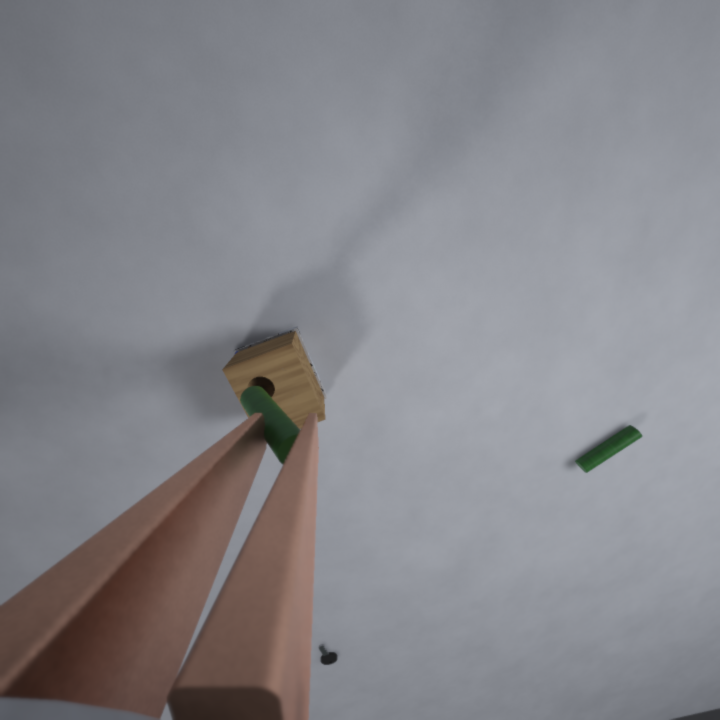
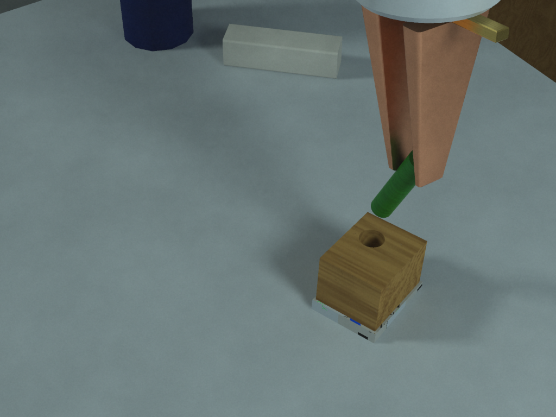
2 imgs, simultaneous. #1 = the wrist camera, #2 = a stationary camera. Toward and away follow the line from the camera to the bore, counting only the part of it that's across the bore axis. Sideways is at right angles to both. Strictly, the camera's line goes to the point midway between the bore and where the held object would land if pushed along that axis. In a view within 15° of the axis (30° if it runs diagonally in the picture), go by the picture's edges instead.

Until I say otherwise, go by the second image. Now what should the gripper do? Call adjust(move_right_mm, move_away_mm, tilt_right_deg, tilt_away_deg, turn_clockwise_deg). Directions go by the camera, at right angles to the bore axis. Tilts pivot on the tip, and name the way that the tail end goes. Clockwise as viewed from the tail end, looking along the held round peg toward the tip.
adjust(-3.1, -2.9, -17, 19, 0)
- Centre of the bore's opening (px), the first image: (261, 388)
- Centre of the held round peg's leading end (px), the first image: (253, 398)
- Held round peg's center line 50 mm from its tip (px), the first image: (286, 440)
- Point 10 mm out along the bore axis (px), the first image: (258, 395)
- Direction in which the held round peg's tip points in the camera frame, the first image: [-0.54, -0.27, 0.80]
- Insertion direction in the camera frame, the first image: [-0.13, -0.32, 0.94]
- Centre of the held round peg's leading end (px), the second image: (381, 207)
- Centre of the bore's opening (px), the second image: (371, 238)
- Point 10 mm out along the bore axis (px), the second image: (373, 226)
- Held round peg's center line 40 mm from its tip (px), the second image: (407, 175)
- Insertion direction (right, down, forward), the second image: [-0.04, 0.76, 0.65]
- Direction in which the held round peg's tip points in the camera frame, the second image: [-0.27, 0.45, 0.85]
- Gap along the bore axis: 23.1 mm
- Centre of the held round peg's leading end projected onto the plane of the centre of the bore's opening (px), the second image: (377, 236)
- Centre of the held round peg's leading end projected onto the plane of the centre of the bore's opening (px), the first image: (260, 382)
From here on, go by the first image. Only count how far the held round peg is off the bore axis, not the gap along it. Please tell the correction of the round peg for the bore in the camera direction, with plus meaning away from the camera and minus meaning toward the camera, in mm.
+3.9 mm
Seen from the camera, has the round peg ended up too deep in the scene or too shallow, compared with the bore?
Too shallow
